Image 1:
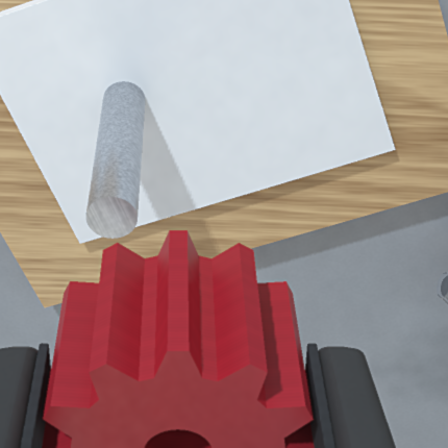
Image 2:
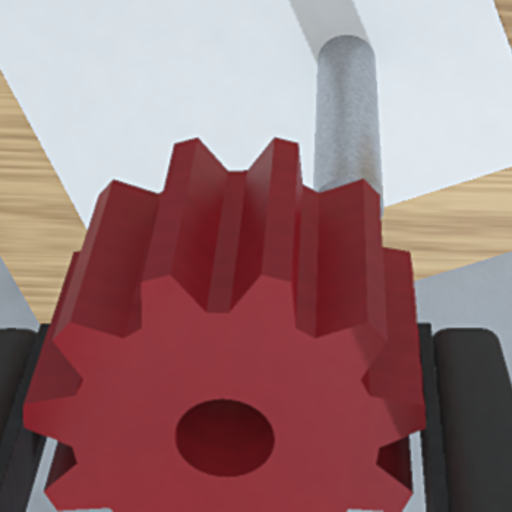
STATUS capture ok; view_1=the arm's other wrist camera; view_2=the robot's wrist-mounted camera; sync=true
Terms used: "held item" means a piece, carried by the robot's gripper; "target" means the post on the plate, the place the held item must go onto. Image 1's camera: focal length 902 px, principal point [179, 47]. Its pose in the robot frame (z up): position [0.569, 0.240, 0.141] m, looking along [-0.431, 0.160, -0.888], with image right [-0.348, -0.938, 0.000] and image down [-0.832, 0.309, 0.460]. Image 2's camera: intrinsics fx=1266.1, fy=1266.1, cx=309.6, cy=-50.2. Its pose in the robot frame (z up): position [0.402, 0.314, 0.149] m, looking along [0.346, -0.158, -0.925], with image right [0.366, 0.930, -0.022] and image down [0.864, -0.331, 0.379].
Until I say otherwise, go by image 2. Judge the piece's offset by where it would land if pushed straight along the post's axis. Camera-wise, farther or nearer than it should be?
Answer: Nearer

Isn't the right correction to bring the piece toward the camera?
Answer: No

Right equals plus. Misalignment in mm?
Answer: -11.4 mm

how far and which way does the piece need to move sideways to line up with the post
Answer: 11.4 mm right

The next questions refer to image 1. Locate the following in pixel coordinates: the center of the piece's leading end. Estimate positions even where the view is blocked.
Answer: [178, 325]

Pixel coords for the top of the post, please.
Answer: [111, 217]

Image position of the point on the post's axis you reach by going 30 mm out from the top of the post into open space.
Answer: [97, 353]

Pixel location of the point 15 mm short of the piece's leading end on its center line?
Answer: [178, 406]

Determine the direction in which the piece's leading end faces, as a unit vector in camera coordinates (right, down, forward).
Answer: [0.00, -0.46, 0.89]

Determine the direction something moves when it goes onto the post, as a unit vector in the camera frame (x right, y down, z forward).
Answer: [0.00, -0.46, 0.89]

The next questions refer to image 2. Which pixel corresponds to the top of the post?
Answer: [348, 208]

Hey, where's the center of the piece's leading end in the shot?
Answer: [242, 281]

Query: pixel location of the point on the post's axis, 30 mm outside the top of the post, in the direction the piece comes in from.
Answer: [349, 379]

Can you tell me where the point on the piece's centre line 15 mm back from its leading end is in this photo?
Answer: [231, 380]

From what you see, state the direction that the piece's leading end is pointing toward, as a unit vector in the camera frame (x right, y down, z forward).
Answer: [0.02, -0.38, 0.92]

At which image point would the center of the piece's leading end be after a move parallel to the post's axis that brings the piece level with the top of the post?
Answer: [254, 177]

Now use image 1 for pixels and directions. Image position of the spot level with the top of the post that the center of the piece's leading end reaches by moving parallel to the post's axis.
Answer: [178, 238]

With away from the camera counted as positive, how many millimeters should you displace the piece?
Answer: -3.7 mm

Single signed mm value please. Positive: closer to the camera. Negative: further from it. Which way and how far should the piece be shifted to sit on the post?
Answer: 3.7
